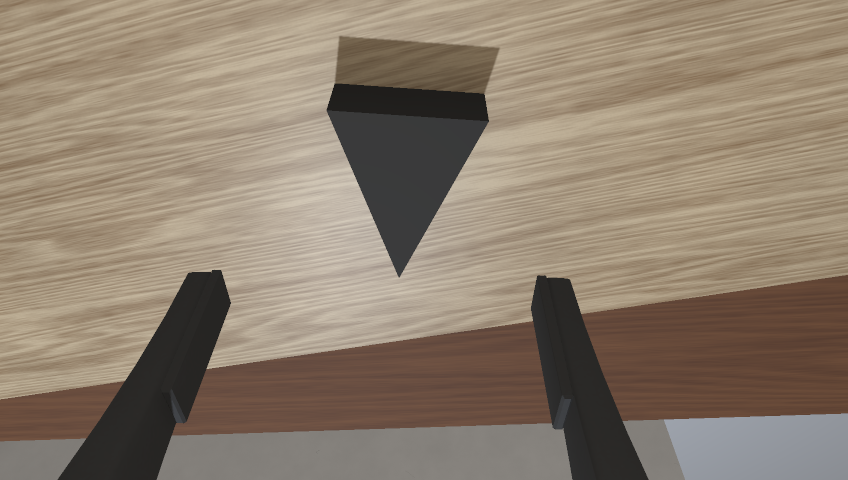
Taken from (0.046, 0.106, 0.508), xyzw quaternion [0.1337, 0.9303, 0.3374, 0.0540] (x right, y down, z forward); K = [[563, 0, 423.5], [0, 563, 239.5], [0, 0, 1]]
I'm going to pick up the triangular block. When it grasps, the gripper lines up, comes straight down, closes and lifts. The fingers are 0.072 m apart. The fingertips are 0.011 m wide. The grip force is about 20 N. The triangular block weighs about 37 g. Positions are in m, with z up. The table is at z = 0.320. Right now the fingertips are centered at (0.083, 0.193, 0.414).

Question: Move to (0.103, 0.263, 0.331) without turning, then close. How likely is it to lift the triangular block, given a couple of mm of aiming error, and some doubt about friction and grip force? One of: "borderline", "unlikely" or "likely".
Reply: borderline

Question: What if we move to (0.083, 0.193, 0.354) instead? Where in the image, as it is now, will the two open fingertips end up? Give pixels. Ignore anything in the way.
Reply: (279, 152) and (507, 156)

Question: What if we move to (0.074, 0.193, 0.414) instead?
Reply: (263, 277) and (574, 283)

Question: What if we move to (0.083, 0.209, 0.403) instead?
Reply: (269, 300) and (538, 304)

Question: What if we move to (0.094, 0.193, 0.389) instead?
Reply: (216, 228) and (480, 232)

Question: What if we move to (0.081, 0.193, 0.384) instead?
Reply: (265, 206) and (527, 211)

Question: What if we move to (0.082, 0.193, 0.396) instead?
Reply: (250, 236) and (527, 240)
